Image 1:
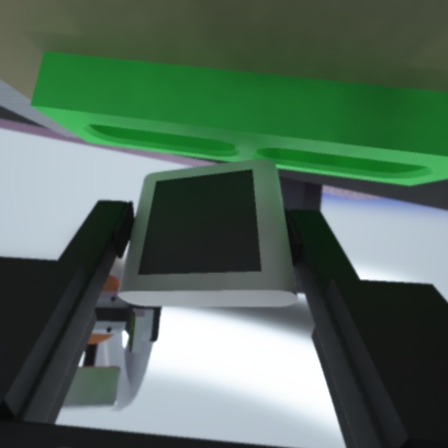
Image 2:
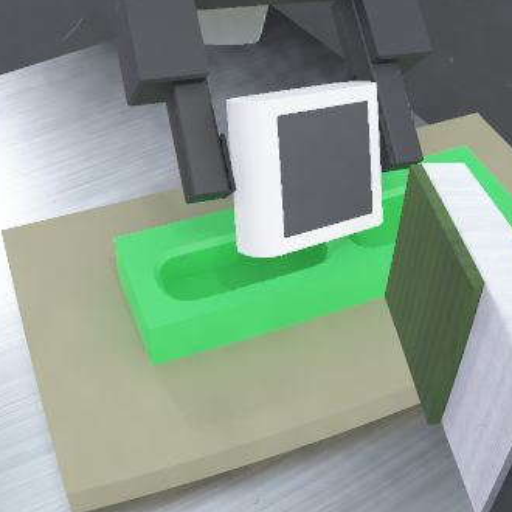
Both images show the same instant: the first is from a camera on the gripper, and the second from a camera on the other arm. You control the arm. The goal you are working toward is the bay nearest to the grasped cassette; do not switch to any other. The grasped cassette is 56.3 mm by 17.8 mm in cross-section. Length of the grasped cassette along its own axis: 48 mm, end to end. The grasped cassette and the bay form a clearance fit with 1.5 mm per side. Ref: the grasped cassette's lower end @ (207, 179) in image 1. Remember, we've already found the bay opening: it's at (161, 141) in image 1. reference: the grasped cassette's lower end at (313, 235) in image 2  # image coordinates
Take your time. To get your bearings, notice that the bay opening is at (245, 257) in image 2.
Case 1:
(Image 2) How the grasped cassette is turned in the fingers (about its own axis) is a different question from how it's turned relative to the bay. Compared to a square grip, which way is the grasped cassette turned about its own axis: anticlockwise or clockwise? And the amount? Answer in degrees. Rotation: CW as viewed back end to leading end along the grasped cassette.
anticlockwise, 15°
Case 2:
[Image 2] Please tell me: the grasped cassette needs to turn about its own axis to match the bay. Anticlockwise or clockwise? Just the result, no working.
clockwise
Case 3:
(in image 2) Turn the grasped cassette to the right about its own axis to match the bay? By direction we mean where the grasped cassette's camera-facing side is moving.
no
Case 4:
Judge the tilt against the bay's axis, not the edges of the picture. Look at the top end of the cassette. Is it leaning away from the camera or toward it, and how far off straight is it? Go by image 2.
Away from the camera, 29 degrees
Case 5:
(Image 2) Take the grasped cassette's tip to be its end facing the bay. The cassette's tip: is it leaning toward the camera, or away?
toward
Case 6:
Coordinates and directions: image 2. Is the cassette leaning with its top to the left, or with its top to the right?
Top to the left
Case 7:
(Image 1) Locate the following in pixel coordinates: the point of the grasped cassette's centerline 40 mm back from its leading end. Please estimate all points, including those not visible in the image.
(203, 274)
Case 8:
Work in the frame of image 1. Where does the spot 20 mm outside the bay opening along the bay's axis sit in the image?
(152, 190)
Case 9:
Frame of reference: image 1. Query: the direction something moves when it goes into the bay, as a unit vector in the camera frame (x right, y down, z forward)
[0.15, -0.98, 0.15]
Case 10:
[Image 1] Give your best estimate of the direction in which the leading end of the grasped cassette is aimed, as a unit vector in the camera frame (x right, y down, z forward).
[0.07, -0.78, 0.62]
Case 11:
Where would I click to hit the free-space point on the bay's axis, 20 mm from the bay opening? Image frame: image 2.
(246, 214)
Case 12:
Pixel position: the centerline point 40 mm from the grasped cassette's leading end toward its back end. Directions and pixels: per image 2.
(306, 115)
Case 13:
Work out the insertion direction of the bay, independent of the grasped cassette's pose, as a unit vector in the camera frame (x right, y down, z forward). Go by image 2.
[0.05, 0.78, 0.62]
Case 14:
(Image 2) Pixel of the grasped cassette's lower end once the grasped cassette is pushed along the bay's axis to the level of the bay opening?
(310, 258)
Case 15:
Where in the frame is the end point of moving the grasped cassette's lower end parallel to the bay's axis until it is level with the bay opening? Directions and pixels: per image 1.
(211, 153)
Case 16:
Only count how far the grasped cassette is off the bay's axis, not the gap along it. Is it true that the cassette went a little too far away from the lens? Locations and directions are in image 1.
Yes
